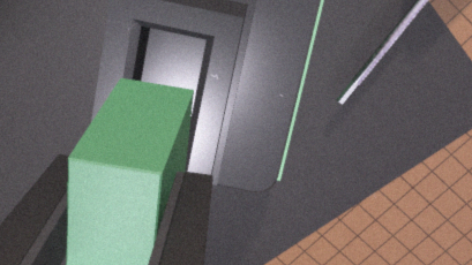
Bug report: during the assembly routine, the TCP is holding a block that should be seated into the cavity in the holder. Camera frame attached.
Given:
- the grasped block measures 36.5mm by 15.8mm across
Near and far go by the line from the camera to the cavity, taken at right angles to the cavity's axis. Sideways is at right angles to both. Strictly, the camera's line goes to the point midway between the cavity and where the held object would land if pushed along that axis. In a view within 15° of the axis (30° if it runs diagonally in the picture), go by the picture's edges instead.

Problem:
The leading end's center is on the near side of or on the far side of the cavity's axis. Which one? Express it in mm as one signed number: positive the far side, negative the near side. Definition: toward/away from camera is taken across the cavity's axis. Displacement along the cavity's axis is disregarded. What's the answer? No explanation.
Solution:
+2.8
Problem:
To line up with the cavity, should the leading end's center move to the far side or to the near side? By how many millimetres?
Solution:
2.8 mm to the near side
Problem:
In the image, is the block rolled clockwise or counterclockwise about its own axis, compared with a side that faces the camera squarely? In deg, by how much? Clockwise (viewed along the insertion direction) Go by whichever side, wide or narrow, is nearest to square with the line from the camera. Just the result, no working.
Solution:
15 degrees counterclockwise
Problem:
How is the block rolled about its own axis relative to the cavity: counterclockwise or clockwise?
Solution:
counterclockwise
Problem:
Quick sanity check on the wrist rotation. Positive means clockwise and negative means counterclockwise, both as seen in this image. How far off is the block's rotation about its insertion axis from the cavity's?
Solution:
-3°
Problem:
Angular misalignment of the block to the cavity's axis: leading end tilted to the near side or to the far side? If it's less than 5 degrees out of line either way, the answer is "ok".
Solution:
near side
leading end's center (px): (151, 154)
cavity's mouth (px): (159, 103)
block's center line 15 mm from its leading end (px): (132, 198)
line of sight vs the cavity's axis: 26 degrees
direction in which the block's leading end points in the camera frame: [0.06, -0.35, 0.93]
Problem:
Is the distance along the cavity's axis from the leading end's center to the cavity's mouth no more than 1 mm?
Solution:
no
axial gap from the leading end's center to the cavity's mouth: 18.6 mm
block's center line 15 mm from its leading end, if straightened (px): (134, 190)
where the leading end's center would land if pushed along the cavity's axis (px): (168, 119)
